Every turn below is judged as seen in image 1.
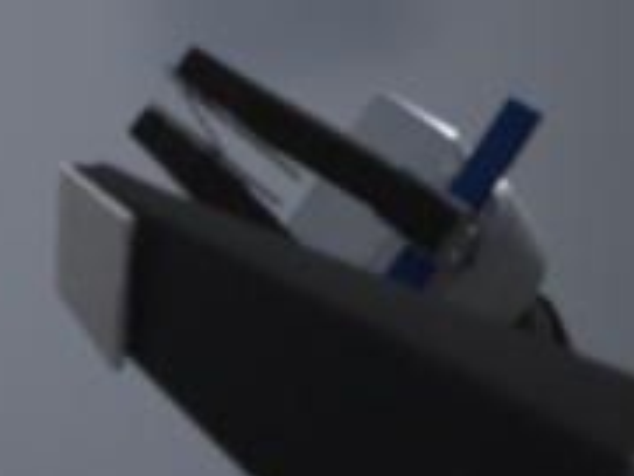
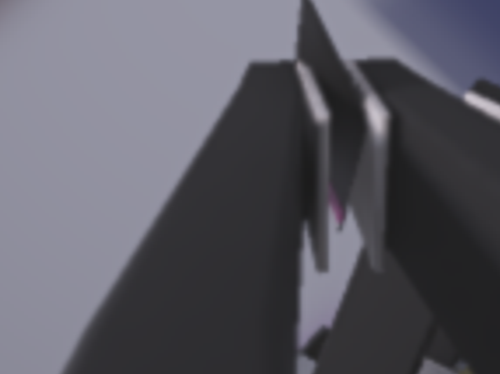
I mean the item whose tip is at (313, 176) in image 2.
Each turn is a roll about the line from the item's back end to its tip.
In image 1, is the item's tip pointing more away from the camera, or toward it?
Toward
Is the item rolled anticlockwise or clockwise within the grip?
Clockwise
